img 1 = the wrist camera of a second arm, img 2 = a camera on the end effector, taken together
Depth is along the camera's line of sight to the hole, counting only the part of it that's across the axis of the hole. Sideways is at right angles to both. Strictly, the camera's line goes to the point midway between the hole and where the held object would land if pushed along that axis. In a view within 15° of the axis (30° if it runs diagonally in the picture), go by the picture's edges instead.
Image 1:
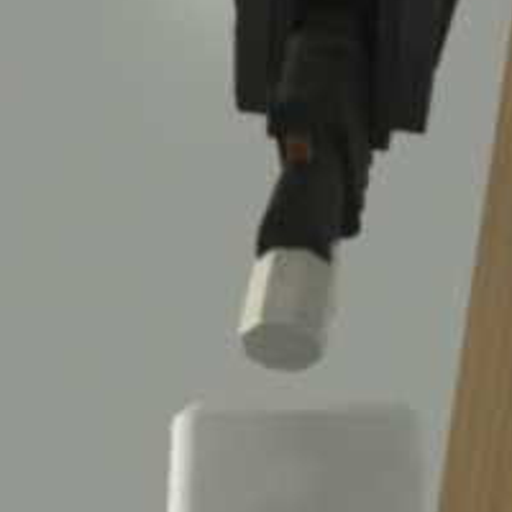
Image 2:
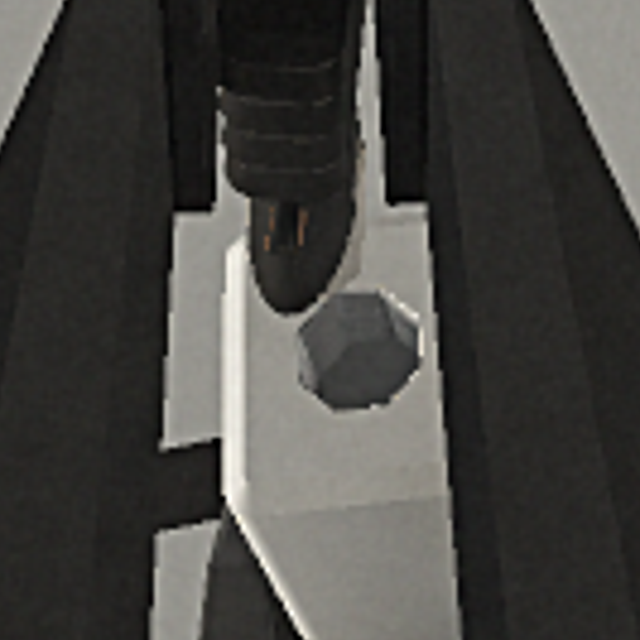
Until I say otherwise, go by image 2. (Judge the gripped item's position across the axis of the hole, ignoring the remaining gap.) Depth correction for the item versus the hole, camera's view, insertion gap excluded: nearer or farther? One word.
nearer
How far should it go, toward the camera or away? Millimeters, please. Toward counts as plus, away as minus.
+3 mm
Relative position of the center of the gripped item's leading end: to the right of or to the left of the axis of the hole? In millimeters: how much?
1 mm left
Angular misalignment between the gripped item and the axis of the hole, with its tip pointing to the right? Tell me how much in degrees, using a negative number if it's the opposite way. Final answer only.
-10
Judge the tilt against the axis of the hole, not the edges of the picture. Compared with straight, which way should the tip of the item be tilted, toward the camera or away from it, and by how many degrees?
Away from the camera, 2°
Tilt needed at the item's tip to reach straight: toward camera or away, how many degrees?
Away, 2°
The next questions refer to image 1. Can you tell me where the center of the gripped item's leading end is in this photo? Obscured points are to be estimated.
(280, 347)
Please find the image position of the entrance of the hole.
(297, 451)
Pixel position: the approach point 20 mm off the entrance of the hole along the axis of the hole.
(298, 278)
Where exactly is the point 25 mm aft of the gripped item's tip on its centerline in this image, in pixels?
(318, 167)
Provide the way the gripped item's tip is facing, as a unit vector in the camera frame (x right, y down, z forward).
[-0.16, 0.76, -0.63]
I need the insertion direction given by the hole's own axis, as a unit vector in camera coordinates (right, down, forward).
[0.00, 0.83, -0.56]
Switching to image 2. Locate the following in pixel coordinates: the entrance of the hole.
(358, 348)
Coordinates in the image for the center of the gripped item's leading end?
(307, 253)
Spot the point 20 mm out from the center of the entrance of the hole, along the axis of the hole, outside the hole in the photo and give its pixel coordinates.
(315, 234)
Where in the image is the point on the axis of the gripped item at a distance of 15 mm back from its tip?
(304, 137)
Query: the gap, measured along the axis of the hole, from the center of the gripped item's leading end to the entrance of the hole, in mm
13
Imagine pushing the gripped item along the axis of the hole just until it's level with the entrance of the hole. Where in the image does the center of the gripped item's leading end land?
(335, 326)
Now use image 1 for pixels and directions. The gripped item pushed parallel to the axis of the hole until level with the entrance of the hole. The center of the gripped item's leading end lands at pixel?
(279, 462)
